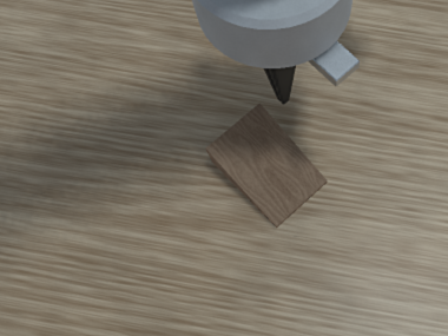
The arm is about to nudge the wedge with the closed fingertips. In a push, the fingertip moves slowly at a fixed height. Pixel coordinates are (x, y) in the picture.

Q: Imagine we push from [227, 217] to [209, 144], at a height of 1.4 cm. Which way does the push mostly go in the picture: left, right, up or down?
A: up

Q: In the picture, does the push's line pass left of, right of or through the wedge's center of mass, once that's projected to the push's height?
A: Left of it

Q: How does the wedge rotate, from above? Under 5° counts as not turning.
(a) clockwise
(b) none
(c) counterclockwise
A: a
